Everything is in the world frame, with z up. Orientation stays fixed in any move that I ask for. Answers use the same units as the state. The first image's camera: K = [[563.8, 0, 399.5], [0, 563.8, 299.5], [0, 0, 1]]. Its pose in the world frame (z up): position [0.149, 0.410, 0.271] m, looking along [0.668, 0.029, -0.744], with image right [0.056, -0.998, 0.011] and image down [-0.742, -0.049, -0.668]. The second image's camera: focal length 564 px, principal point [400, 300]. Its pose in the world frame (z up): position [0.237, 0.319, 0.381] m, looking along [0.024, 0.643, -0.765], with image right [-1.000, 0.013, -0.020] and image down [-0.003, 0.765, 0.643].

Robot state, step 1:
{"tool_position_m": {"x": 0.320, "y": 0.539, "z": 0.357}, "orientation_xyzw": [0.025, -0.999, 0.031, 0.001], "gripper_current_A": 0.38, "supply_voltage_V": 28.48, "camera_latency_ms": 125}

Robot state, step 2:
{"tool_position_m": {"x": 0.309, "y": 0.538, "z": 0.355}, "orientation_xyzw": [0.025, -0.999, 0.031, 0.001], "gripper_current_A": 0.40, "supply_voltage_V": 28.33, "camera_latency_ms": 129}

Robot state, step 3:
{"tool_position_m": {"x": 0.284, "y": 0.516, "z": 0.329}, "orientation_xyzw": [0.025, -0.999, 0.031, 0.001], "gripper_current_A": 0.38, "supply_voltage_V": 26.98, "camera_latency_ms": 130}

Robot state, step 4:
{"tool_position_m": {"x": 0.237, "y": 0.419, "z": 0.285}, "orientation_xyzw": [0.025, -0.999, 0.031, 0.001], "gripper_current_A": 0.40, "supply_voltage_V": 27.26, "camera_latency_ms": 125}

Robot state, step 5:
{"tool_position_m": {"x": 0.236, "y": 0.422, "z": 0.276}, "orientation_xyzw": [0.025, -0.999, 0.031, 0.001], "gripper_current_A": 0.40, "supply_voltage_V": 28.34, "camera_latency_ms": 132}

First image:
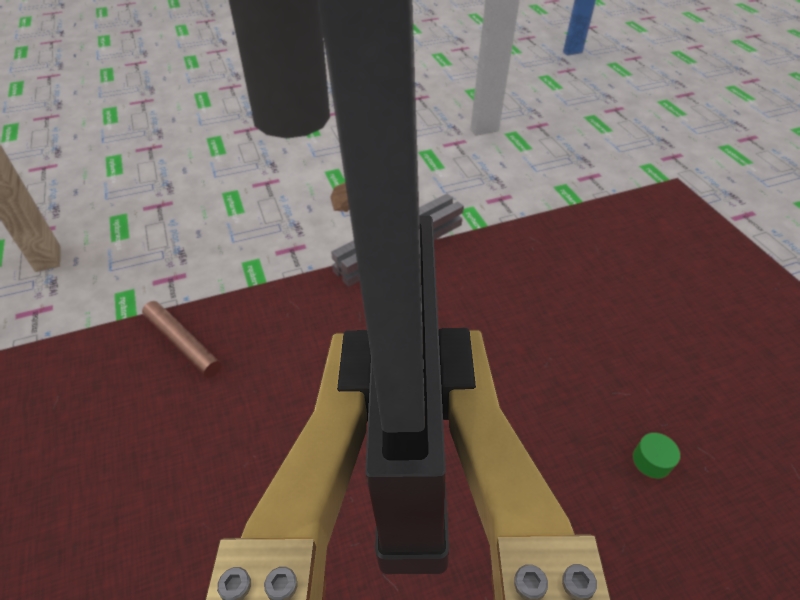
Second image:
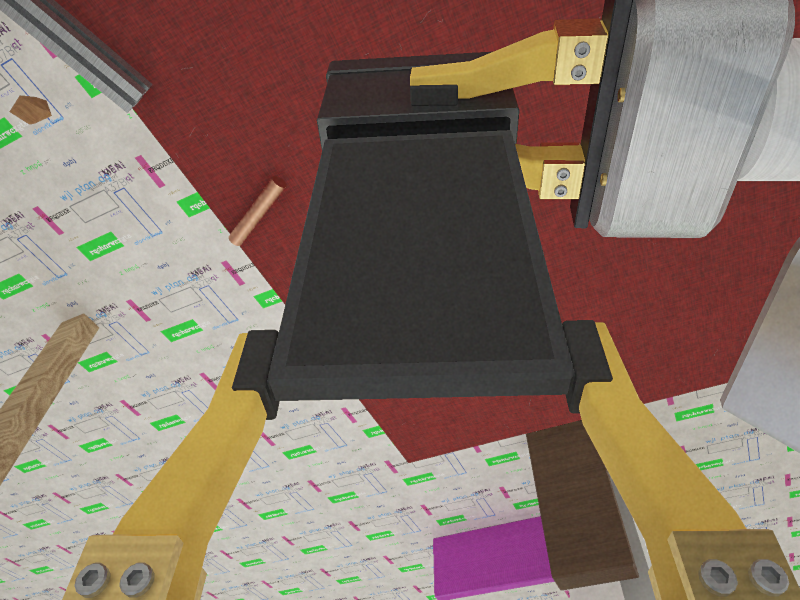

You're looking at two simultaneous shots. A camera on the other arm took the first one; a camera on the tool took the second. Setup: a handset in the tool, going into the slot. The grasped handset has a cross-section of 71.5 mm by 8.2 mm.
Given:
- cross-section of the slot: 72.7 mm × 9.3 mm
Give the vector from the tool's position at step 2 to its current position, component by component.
{"x": -0.073, "y": -0.116, "z": -0.079}

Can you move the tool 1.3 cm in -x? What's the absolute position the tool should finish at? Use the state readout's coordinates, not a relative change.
{"x": 0.223, "y": 0.422, "z": 0.276}
